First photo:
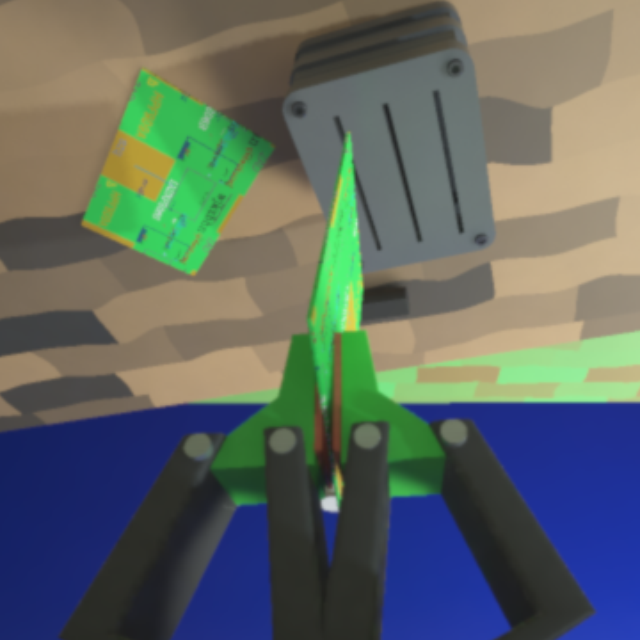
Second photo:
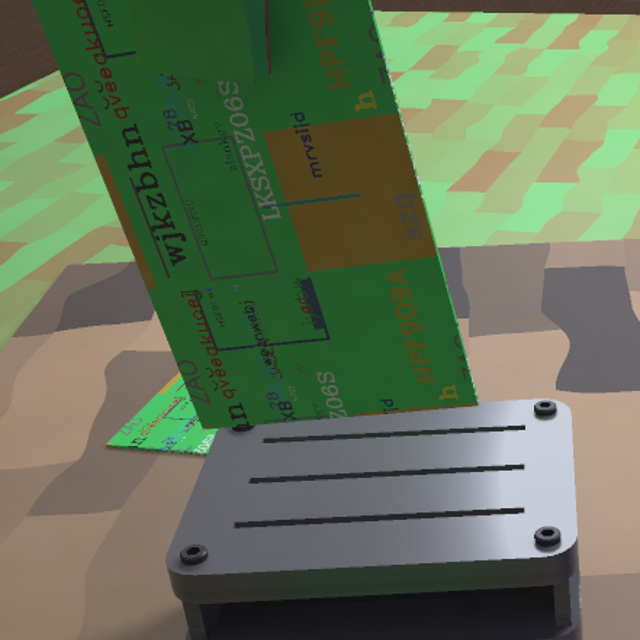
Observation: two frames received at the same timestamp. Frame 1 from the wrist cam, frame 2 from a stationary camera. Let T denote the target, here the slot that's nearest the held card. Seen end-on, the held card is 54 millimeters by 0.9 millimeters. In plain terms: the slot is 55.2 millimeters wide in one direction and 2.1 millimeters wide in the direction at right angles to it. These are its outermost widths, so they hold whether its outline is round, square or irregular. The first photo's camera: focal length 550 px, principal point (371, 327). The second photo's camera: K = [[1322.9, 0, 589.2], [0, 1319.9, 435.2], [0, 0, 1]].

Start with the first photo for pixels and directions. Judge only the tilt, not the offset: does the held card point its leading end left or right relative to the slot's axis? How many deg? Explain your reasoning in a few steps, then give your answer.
Leading end at (355, 217)
50 mm back along its center line: (342, 315)
If it were straight, that would be at (351, 337)
The difference has a component of 9.1 px left
At about 4.07 px/mm, that's 9.1 / 4.07 = 2.2 mm
Its tail end leans asin(2.2 / 50) = 3° that way, so its leading end points right
Answer: 3 deg right

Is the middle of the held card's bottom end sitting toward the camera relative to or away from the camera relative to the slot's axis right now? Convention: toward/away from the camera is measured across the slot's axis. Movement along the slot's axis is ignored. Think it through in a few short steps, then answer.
The first photo: leading end at (355, 217), slot at (359, 190)
The second photo: leading end at (338, 417), slot at (379, 517)
Let g be the gap along the axis, d the offset away from the first photo's camera, and s the offset to the right in the first photo
s ≈ -1.2 mm
In the first photo it looks 8.3 mm out along the axis: 0.55 g + 0.83 d = 8.3
In the second photo it looks 19.2 mm out along the axis: 0.84 g - 0.26 d + 0.49 s = 19.2
Solving: g = 22.1 mm, d = -4.7 mm
Answer: Toward

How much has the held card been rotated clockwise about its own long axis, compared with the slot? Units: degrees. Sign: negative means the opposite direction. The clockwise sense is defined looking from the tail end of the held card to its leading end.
12

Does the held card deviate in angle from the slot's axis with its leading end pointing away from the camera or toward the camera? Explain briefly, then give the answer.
Leading end at (355, 217)
50 mm back along its center line: (342, 315)
If it were straight, that would be at (351, 337)
The difference has a component of 20.2 px toward the camera
At about 2.75 px/mm, that's 20.2 / 2.75 = 7.3 mm
Its tail end leans asin(7.3 / 50) = 8° that way, so its leading end points away from the camera
Answer: Away
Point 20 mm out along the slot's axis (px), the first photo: (358, 225)
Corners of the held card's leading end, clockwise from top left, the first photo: (347, 135), (350, 135), (362, 285), (359, 285)
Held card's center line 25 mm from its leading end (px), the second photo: (296, 294)
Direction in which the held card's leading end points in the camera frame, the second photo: [0.19, 0.84, 0.50]
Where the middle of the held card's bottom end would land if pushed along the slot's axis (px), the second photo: (353, 518)
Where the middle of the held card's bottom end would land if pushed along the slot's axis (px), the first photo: (356, 178)
